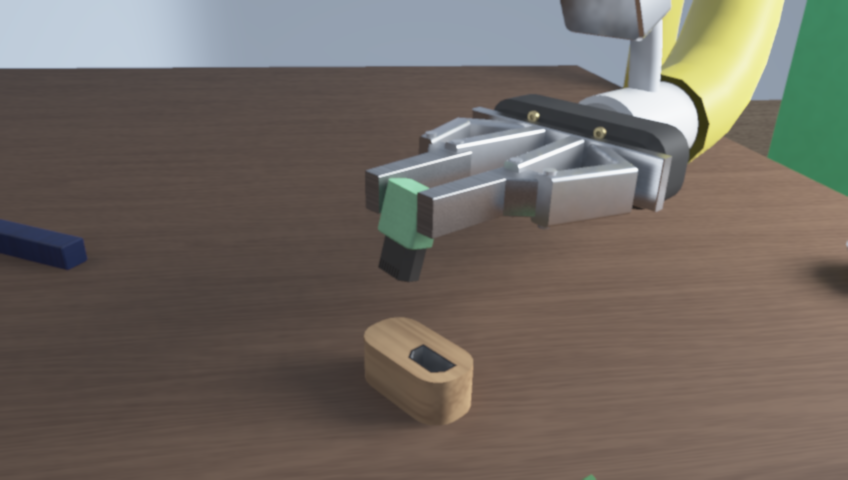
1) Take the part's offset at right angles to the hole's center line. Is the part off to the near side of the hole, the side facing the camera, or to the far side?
far
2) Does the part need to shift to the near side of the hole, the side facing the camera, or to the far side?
near
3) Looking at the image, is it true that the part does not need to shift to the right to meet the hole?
No
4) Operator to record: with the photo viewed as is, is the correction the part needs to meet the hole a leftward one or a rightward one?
Rightward
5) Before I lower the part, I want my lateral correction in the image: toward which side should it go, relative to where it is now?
The right.
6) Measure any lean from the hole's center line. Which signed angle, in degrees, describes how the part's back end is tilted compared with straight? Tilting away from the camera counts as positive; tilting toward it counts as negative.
+5°
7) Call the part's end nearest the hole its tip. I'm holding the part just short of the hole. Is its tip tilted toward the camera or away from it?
Toward the camera.
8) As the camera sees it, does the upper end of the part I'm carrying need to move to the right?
No
